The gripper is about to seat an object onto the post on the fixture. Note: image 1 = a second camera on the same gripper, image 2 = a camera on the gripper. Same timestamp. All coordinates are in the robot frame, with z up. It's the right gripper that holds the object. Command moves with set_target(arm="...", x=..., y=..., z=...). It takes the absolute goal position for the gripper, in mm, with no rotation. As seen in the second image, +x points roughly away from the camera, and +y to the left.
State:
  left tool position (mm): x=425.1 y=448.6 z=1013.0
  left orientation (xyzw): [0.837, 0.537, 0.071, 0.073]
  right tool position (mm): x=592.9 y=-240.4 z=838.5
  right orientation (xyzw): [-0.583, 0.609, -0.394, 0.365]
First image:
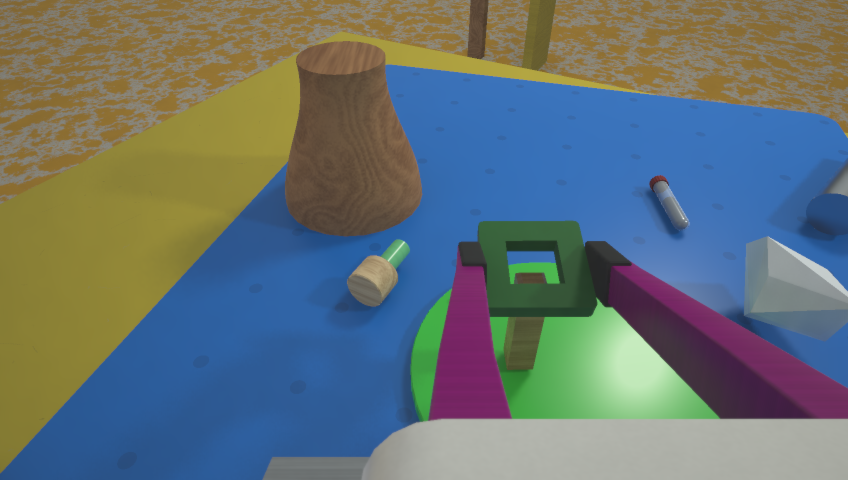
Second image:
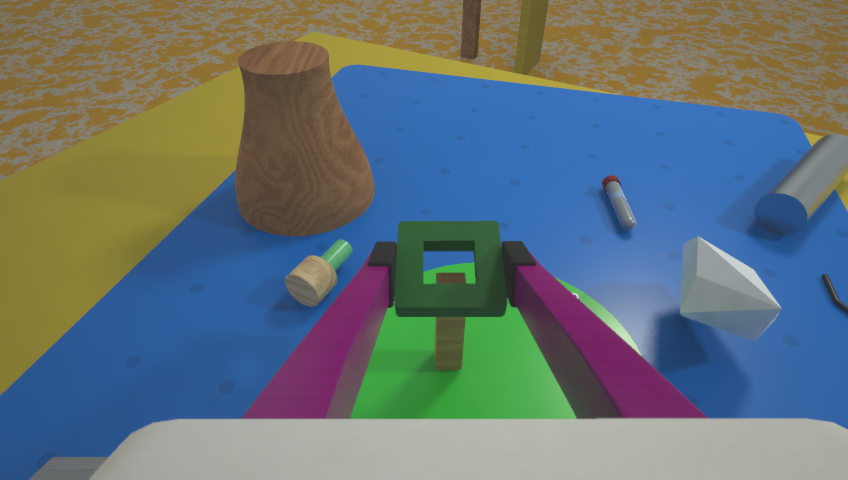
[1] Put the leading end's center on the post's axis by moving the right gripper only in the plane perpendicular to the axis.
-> set_target(arm="right", x=593.1, y=-241.5, z=838.5)
